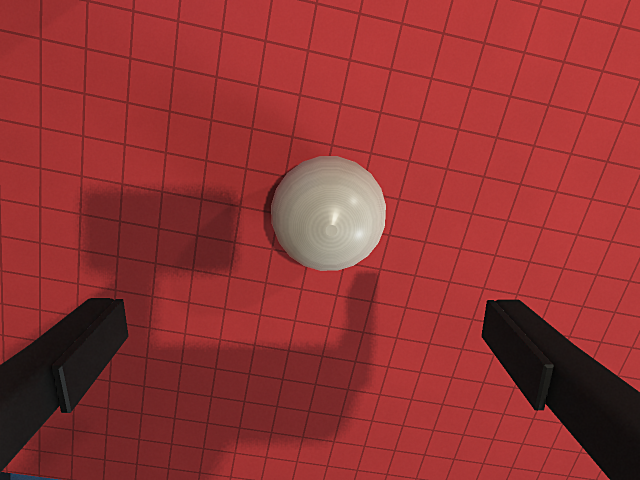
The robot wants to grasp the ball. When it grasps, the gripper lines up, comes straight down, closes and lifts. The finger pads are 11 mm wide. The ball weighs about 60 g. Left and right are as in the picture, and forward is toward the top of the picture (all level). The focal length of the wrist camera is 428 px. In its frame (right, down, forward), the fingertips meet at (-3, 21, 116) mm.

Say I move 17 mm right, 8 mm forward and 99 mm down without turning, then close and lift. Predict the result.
It's held firmly, and lifts cleanly.

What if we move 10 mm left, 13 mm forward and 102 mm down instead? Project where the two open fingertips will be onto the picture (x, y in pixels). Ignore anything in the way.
(187, 191) and (386, 193)

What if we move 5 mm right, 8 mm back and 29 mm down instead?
(178, 297) and (462, 298)

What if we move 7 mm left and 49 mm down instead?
(159, 254) and (415, 256)
